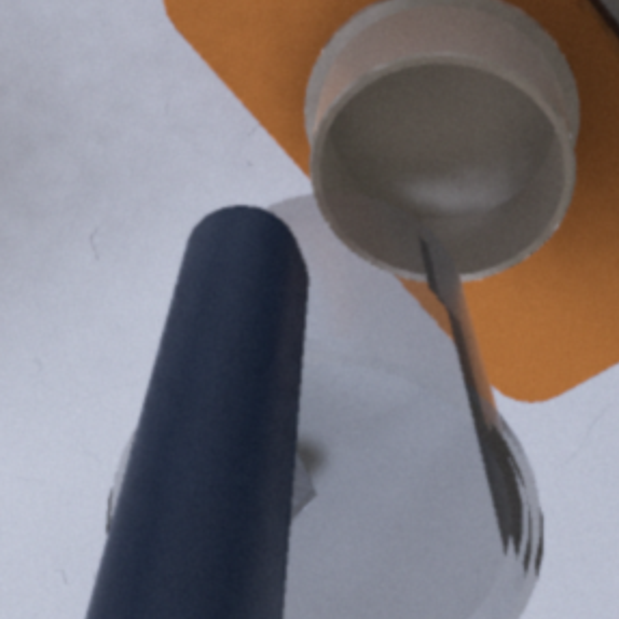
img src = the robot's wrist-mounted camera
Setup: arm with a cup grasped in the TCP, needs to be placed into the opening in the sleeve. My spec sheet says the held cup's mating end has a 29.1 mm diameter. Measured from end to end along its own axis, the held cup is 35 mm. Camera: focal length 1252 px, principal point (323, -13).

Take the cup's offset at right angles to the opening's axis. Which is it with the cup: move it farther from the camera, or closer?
Move it closer to the camera, 3.3 mm.
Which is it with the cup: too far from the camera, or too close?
Too far from the camera, 3.3 mm.
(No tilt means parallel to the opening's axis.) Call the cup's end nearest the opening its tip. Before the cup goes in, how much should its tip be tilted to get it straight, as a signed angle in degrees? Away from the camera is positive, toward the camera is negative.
-5°
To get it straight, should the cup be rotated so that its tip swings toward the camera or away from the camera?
Toward the camera
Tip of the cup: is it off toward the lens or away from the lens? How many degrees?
Away from the lens, 5°
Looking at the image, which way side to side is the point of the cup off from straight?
Left
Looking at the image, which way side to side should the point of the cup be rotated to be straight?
Right
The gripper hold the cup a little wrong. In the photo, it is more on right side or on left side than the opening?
Left side
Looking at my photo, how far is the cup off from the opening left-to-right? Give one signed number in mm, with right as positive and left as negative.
-11.8 mm
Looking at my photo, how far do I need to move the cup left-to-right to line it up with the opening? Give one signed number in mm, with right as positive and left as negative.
+11.8 mm
